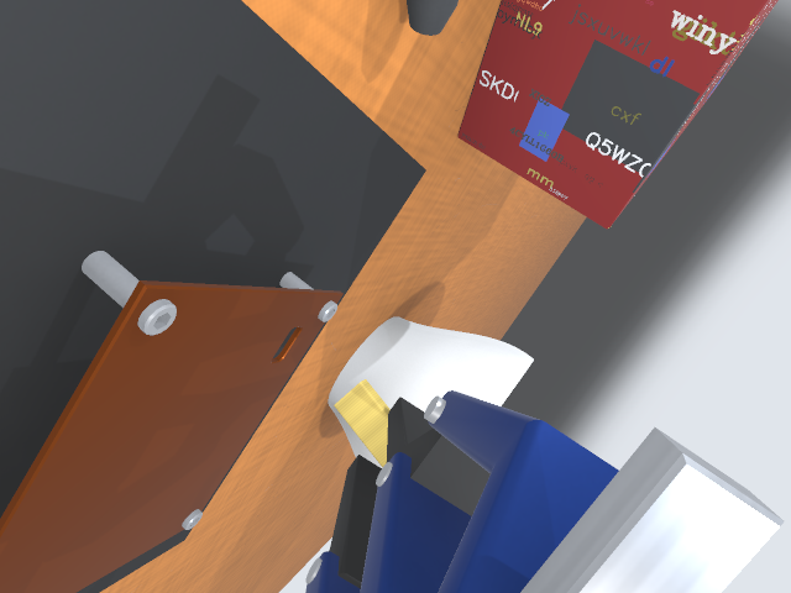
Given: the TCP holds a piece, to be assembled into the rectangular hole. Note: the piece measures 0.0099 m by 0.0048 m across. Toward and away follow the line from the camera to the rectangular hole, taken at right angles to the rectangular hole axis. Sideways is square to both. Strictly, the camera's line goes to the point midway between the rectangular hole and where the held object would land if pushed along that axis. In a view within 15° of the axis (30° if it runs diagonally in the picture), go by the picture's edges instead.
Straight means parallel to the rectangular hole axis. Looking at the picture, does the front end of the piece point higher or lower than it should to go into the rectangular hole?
higher
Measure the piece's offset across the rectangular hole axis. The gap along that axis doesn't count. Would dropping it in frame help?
Yes
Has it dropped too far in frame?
No
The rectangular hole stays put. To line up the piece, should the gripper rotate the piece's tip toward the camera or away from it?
Rotate the tip 8° away from the camera.
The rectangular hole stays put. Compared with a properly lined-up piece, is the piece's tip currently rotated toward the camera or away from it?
The tip is rotated 8° toward the camera.
